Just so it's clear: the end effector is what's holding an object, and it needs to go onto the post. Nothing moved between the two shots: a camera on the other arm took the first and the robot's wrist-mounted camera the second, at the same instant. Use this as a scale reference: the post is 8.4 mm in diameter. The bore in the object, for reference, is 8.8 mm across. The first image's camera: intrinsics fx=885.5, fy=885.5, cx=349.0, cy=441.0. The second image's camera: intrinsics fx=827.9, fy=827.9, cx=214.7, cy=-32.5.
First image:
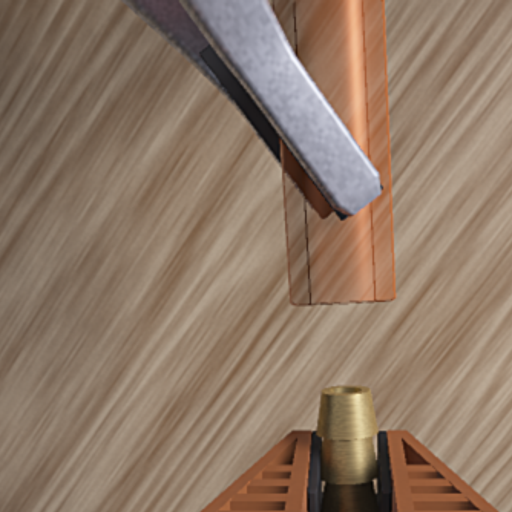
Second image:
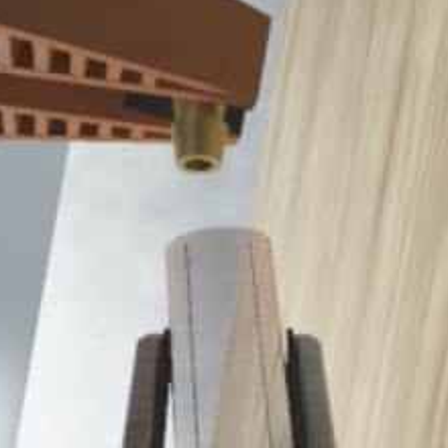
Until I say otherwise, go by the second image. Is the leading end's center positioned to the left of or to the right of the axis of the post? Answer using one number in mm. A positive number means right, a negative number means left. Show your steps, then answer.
Leading end at [218, 245], post at [198, 165]
Gap along the axis ≈ 11.2 mm
Pushed straight on, it lands at [218, 166]
Its miss has a component of 20.2 px right
Scale that way ≈ 7.04 px/mm
Offset = 20.2 / 7.04 = 2.9 mm
Answer: 2.9
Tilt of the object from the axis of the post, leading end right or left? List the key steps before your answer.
Leading end at [218, 245]
20 mm back along its center line: [231, 411]
If it were straight, that would be at [217, 412]
The difference has a component of 14.3 px right
At about 8.37 px/mm, that's 14.3 / 8.37 = 1.7 mm
Its rear end leans asin(1.7 / 20) = 5° that way, so its leading end points left
Answer: Left
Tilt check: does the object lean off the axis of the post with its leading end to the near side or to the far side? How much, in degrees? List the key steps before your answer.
Leading end at [218, 245]
20 mm back along its center line: [231, 411]
If it were straight, that would be at [217, 412]
The difference has a component of 0.1 px to the near side
At about 1.51 px/mm, that's 0.1 / 1.51 = 0.1 mm
Its rear end leans asin(0.1 / 20) = 0° that way
Answer: 0°
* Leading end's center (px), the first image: [342, 302]
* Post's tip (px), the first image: [345, 390]
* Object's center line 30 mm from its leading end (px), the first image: [331, 63]
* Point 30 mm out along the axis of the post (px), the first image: [337, 152]
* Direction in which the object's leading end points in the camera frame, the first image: [0.05, 0.98, 0.18]
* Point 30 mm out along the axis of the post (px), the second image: [193, 400]
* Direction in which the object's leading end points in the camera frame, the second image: [-0.08, -0.79, 0.61]
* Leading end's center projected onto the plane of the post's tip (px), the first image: [345, 385]
